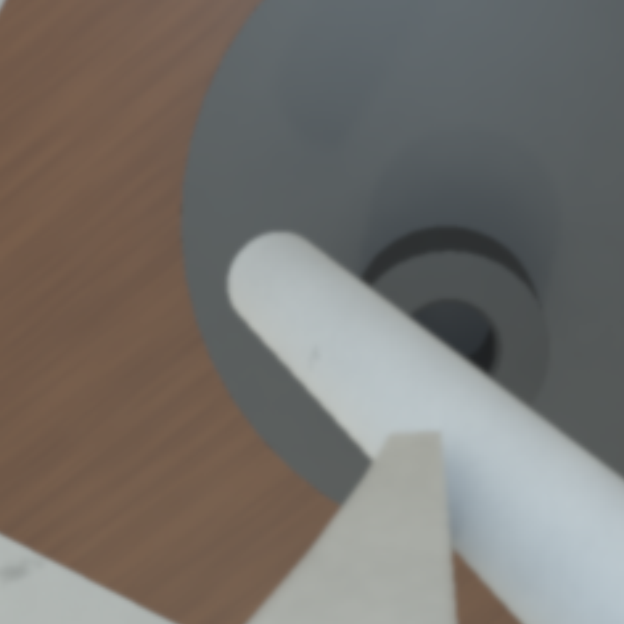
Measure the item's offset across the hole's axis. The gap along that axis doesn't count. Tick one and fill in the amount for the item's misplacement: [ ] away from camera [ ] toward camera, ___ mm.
Toward camera, 7.2 mm

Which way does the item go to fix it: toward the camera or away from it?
Away from the camera, 7.2 mm.

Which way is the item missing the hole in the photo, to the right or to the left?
It's missing it to the left.

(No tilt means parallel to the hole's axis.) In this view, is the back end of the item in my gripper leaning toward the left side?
No

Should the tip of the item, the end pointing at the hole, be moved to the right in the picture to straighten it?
Yes
